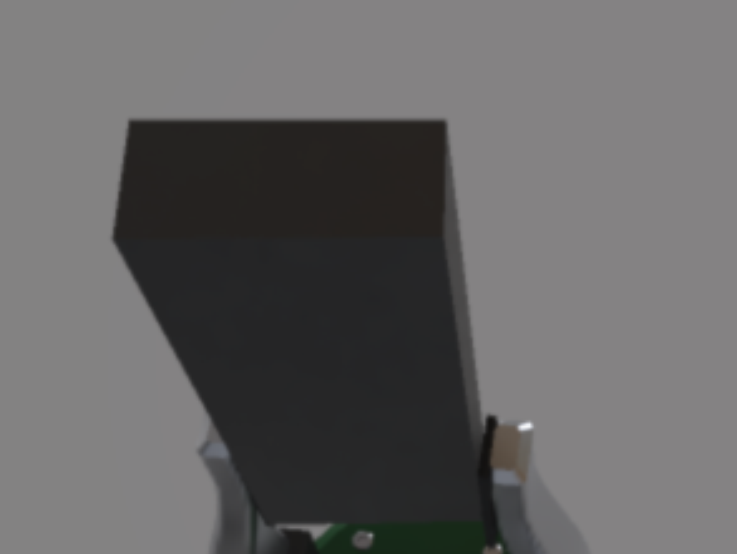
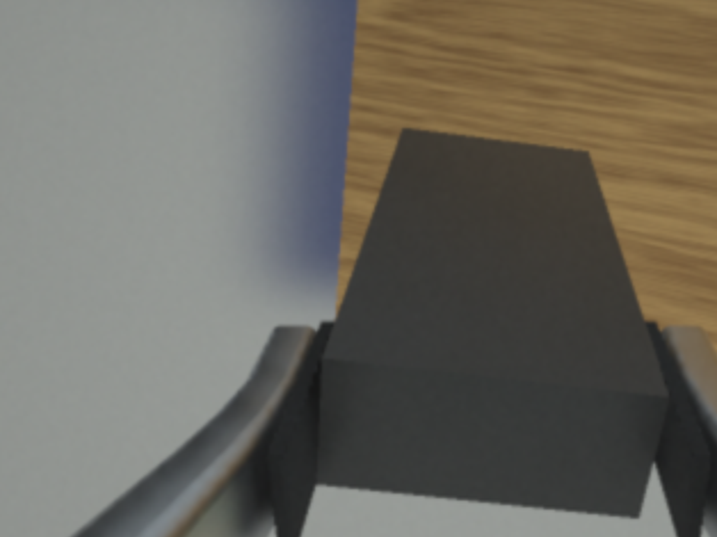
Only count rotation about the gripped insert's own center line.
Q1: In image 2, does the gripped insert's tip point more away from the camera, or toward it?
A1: away

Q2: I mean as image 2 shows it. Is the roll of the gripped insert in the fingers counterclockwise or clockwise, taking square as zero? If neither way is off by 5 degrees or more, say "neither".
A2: clockwise

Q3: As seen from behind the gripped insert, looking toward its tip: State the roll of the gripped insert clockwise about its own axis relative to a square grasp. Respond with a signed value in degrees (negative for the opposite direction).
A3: 7
